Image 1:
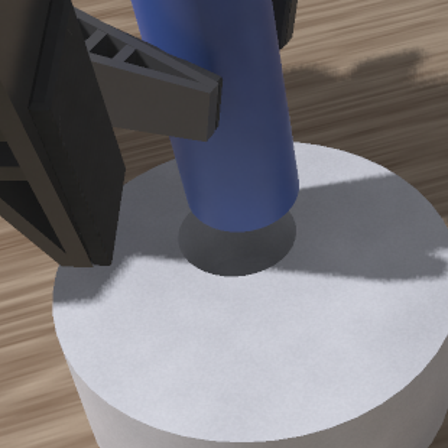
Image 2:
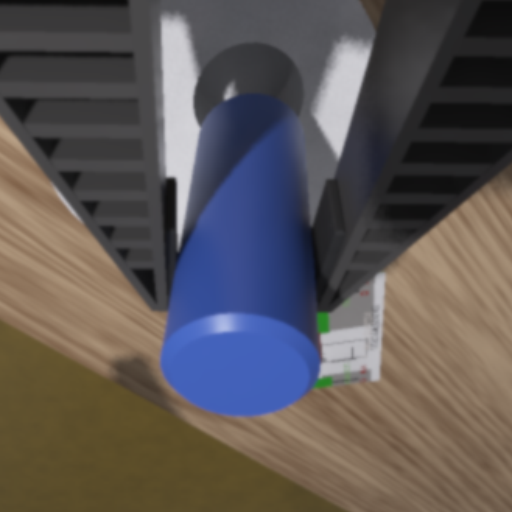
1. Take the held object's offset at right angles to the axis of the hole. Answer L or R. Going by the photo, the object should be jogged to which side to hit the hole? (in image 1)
L
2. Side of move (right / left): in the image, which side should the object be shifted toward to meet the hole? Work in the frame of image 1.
Left
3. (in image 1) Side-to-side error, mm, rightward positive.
3 mm
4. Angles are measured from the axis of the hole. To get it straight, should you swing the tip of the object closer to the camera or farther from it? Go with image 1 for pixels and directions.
closer
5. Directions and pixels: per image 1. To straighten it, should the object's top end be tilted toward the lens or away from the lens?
Away from the lens, 5 degrees.
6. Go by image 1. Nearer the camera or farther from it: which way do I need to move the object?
Farther from it.
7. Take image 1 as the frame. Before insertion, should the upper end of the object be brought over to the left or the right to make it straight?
right
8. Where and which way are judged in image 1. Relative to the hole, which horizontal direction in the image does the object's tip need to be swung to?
Left
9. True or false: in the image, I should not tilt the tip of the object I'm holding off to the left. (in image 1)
False
